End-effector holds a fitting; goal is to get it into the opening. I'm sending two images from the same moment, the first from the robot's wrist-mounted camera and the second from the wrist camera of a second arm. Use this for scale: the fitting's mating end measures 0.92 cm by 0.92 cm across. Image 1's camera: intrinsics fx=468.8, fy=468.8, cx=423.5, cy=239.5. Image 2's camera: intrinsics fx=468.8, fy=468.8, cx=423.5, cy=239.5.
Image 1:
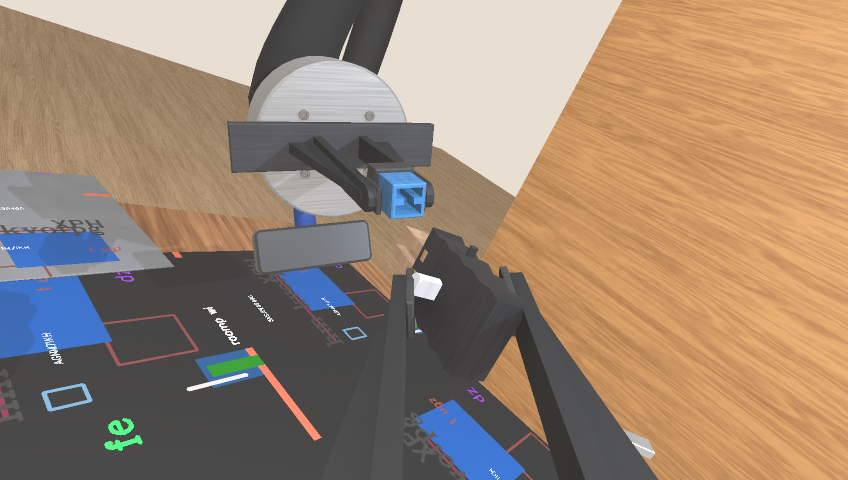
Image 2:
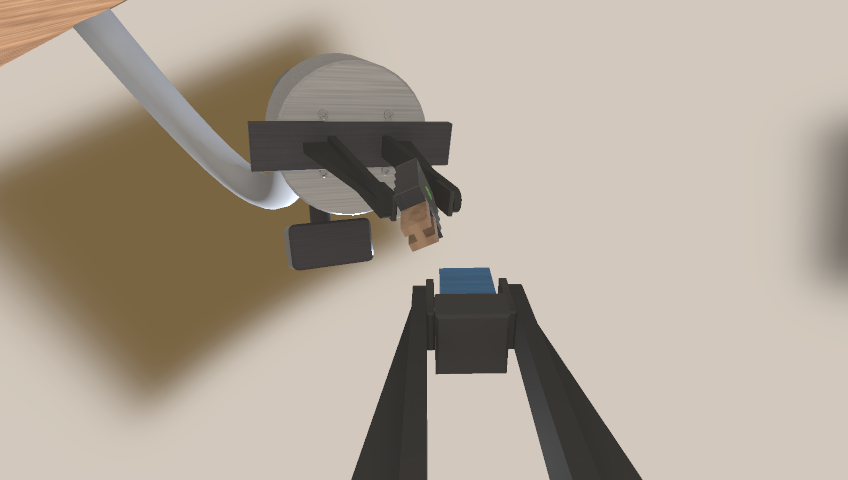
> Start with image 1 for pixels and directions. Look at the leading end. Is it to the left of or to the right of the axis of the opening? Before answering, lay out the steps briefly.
Leading end at [411, 243], opening at [409, 201]
Gap along the axis ≈ 29.8 mm
Pushed straight in, it lands at [377, 208]
Its miss has a component of 31.8 px to the left
Scale that way ≈ 2.73 px/mm
Offset = 31.8 / 2.73 = 11.6 mm
=> left
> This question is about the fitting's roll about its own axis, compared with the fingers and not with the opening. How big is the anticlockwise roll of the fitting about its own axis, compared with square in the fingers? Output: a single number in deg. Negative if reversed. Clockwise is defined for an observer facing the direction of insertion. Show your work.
Across its leading end, its midline runs from [405, 255] to [418, 230]
Square in the fingers, that would run from [412, 256] to [411, 229]
So it's rolled about 29° clockwise
=> -29
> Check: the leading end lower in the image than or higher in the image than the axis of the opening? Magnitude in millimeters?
lower, 0.8 mm
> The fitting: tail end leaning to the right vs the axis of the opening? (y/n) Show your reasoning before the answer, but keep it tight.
Leading end at [411, 243]
30 mm back along its center line: [455, 299]
If it were straight, that would be at [461, 293]
The difference has a component of 5.3 px to the left
At about 3.84 px/mm, that's 5.3 / 3.84 = 1.4 mm
Its tail end leans asin(1.4 / 30) = 3° that way, so its leading end points to the right
=> no
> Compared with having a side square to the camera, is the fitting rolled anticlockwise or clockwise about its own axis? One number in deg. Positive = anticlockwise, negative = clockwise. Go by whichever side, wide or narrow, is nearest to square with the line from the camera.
29
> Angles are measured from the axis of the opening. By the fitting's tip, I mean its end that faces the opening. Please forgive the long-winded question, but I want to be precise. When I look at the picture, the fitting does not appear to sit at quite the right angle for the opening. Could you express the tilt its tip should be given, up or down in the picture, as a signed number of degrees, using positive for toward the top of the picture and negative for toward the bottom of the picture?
-3°
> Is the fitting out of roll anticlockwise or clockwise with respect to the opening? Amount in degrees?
clockwise, 22 degrees
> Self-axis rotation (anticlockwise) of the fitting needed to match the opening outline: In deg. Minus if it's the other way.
22
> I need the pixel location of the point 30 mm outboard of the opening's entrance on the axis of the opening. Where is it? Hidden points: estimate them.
[447, 234]
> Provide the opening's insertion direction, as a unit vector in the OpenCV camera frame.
[-0.41, -0.39, 0.82]
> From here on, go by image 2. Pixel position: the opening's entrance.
[463, 288]
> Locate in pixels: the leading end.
[420, 235]
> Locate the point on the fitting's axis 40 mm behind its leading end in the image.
[416, 189]
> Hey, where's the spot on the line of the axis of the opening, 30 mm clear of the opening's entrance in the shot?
[456, 240]
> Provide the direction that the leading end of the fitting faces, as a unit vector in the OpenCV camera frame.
[0.04, 0.46, -0.89]
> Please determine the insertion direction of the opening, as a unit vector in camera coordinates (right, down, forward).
[0.00, 0.42, -0.91]
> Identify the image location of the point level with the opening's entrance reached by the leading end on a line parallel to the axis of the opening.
[419, 283]
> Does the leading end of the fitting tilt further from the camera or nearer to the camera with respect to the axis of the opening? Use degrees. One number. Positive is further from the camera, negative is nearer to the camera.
3
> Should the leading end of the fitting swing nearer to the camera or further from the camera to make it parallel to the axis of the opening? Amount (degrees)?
nearer, 3 degrees
